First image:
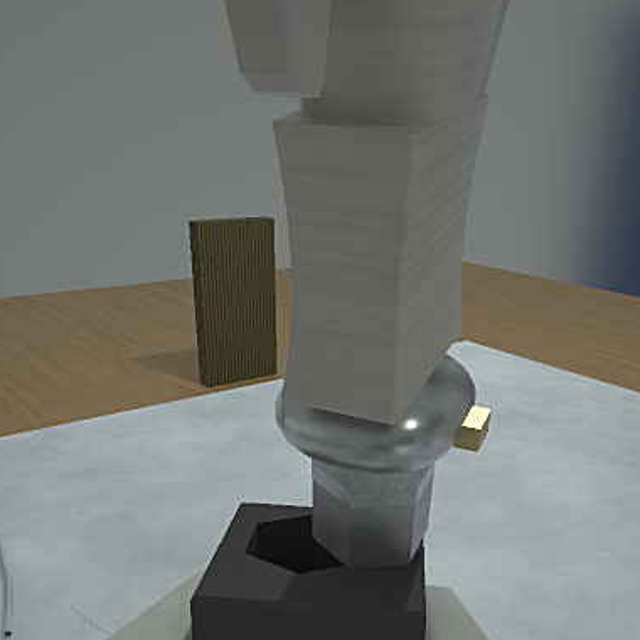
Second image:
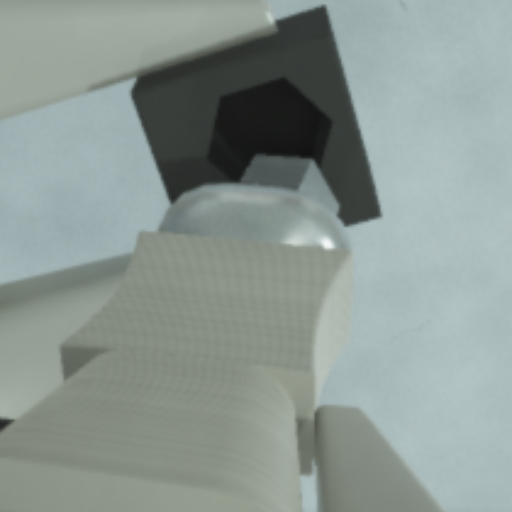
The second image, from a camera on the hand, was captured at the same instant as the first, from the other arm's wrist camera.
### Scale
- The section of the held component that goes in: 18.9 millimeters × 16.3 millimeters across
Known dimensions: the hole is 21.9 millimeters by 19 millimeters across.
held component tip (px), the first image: [370, 536]
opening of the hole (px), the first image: [308, 541]
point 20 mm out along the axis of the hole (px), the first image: [310, 424]
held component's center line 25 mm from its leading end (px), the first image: [377, 397]
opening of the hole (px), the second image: [269, 140]
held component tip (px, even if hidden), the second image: [284, 199]
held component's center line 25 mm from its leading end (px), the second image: [252, 268]
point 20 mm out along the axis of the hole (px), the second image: [268, 182]
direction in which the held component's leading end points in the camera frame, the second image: [0.26, -0.48, 0.83]
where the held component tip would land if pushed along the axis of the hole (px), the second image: [284, 195]
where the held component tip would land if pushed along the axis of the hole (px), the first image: [370, 546]
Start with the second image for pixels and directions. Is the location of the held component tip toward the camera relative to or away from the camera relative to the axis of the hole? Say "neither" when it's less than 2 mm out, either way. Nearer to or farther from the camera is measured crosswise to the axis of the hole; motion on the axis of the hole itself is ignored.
away
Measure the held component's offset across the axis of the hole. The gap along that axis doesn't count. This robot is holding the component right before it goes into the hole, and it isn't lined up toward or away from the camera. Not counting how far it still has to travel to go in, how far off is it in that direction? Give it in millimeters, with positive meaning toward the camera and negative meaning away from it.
-10 mm
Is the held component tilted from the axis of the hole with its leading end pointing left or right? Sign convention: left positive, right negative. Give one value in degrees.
-11
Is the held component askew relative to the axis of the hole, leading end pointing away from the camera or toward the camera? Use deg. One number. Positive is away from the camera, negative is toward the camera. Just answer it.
-3
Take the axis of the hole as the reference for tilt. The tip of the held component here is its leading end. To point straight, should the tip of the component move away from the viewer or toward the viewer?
away
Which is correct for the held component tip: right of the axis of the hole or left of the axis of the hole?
right
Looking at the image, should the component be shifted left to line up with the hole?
Yes
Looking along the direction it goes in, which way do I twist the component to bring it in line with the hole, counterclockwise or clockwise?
Twist it 17° counterclockwise.
